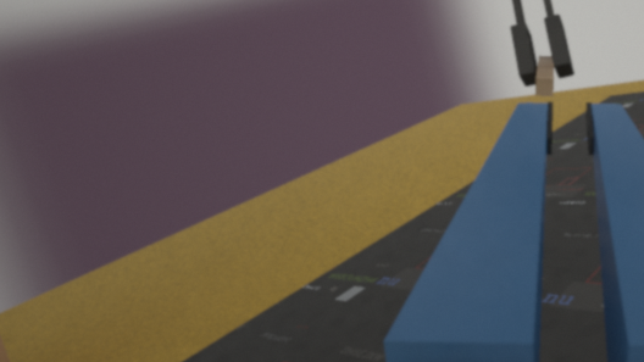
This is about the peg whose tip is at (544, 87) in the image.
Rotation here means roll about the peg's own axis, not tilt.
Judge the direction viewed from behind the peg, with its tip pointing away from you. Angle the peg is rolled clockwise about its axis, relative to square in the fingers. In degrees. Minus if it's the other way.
-17.6
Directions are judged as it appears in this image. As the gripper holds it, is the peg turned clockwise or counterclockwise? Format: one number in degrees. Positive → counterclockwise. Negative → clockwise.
-17.6
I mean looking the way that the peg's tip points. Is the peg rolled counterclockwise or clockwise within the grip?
Counterclockwise
